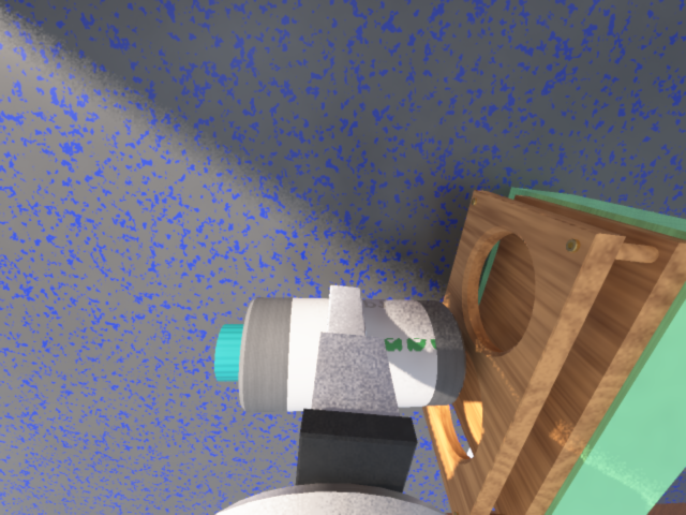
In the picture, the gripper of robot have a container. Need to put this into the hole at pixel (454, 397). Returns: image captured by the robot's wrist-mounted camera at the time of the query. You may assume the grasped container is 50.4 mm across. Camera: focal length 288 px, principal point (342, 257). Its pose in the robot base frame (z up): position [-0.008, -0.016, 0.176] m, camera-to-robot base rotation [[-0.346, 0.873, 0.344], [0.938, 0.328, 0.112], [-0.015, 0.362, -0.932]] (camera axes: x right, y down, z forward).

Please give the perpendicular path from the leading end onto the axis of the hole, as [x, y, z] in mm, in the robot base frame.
[21.6, 5.3, 8.4]
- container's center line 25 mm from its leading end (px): (393, 350)
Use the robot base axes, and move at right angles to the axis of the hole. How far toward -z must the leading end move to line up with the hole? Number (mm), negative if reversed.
-8
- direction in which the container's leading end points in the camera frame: [0.99, 0.04, 0.14]
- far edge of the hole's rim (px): (435, 392)
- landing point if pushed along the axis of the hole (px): (459, 352)
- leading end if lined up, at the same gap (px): (435, 396)
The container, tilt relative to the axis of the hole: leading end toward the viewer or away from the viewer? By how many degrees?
away, 5 degrees
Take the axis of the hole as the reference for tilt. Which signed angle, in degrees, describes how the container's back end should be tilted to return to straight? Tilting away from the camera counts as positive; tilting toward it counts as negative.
+5°
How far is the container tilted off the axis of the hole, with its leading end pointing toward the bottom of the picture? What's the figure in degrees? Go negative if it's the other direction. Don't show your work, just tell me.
-6
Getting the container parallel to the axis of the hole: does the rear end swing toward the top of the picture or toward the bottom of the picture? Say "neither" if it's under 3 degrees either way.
up
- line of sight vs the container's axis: 64 degrees
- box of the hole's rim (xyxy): [435, 345, 479, 458]
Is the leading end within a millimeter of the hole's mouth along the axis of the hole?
no
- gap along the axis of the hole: 10 mm
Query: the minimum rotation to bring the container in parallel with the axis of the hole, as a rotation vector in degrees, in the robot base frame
[7, 2, -1]
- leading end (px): (440, 350)
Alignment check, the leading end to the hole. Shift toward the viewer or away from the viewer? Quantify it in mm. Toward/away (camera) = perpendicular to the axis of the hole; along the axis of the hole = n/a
away, 8 mm
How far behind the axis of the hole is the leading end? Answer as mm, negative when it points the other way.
-8
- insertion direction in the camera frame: [0.99, 0.11, 0.03]
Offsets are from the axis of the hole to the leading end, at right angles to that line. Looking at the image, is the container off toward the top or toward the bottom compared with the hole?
It's off toward the top of the image.
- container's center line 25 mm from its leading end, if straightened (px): (392, 345)
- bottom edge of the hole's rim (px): (455, 456)
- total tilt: 8 degrees
